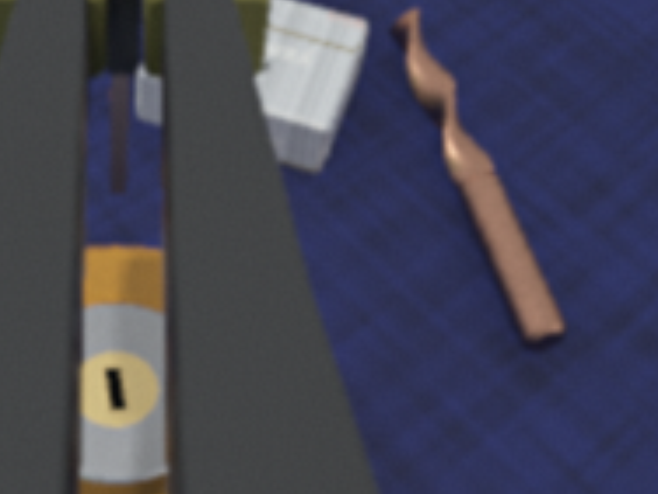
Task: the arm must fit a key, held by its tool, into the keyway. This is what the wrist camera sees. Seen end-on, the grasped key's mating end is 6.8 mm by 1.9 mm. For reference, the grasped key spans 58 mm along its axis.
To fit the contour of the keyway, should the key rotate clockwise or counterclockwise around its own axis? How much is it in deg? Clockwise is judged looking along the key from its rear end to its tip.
8° counterclockwise

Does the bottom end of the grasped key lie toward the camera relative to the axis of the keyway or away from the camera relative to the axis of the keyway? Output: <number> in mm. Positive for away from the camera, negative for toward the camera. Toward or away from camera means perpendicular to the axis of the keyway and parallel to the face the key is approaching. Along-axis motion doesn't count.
-2.9

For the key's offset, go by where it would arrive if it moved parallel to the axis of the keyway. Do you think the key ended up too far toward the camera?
Yes

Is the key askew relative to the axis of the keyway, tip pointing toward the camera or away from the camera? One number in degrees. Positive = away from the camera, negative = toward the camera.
0
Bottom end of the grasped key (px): (117, 186)
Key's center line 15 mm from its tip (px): (119, 103)
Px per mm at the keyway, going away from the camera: 5.9
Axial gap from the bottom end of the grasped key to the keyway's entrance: 55.9 mm
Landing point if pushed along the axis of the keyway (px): (117, 406)
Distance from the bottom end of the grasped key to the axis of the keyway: 2.9 mm
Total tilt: 1°
